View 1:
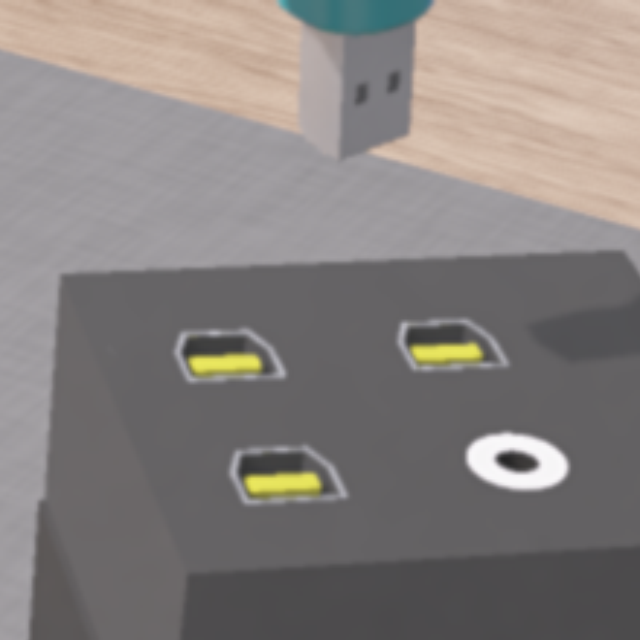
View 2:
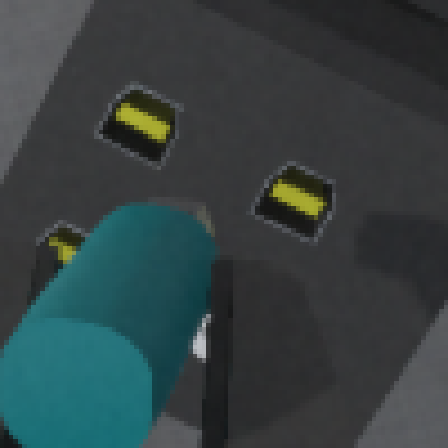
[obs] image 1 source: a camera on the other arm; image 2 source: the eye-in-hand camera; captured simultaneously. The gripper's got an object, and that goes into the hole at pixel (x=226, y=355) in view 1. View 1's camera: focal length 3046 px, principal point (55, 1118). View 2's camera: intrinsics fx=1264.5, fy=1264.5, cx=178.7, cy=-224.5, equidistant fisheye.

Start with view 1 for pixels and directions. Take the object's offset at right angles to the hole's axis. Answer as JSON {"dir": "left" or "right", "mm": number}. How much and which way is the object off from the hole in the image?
{"dir": "right", "mm": 8.5}
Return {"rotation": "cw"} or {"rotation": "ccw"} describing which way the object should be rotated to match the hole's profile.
{"rotation": "cw"}
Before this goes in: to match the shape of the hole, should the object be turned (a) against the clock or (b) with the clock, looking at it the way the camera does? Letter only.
b
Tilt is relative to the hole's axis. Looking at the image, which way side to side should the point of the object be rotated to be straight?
Left
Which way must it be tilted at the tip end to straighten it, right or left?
left
